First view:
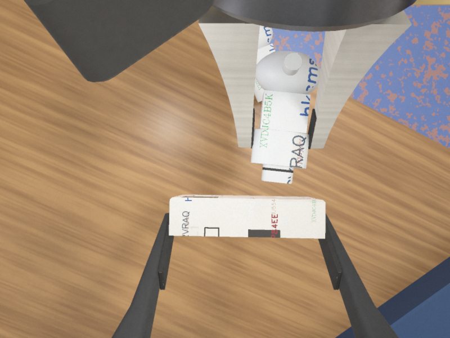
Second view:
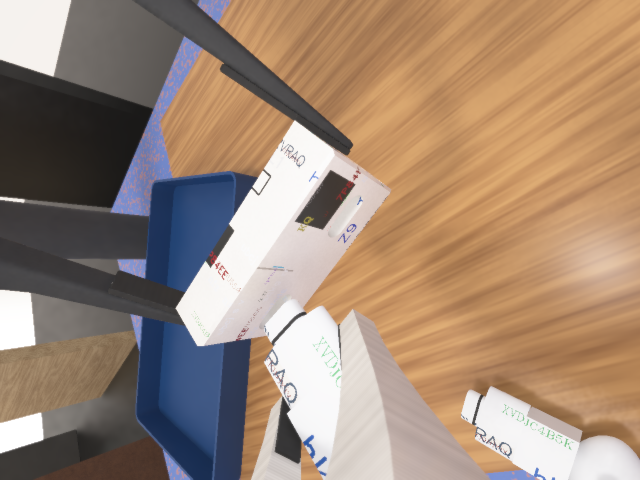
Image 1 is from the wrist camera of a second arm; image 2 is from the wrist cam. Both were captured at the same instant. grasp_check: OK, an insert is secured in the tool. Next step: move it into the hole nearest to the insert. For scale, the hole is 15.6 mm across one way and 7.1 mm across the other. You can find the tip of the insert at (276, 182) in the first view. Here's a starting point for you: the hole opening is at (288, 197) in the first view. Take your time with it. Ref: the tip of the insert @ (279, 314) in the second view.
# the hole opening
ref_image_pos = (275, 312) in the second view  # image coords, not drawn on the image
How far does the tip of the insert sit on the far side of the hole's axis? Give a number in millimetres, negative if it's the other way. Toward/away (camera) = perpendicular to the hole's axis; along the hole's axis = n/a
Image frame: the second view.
-12
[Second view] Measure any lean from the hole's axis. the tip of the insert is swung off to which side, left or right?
right
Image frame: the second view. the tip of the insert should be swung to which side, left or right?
left
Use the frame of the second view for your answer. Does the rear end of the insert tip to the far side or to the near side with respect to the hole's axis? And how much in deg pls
2.2 degrees to the far side
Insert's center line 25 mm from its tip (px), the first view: (282, 127)
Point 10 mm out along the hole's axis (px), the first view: (288, 176)
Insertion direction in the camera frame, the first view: [-0.02, 1.00, -0.03]
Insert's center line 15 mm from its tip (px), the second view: (308, 358)
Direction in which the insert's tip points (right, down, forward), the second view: [-0.56, -0.68, 0.48]
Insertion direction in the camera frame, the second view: [-0.62, -0.61, 0.49]
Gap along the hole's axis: 7 mm
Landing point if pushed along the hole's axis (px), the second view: (266, 297)
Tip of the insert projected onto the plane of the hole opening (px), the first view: (276, 198)
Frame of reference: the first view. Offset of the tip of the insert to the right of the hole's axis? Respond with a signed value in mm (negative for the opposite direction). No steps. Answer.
-6
